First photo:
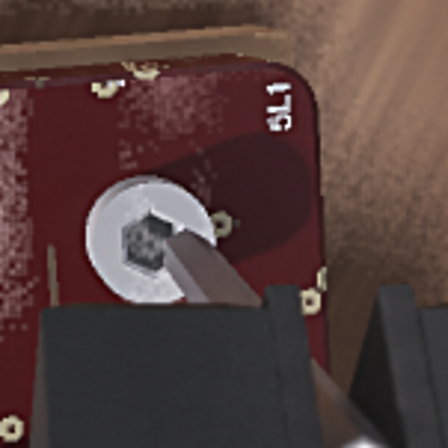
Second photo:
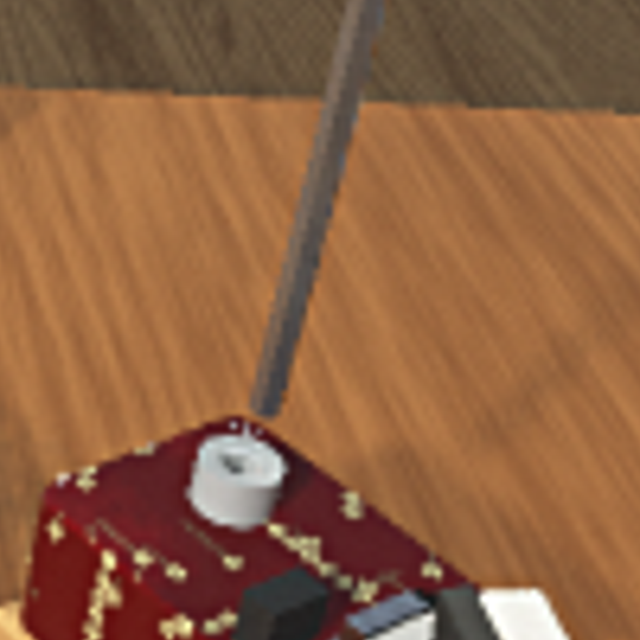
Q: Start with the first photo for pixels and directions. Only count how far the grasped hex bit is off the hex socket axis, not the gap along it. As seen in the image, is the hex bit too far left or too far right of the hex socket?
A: Too far right
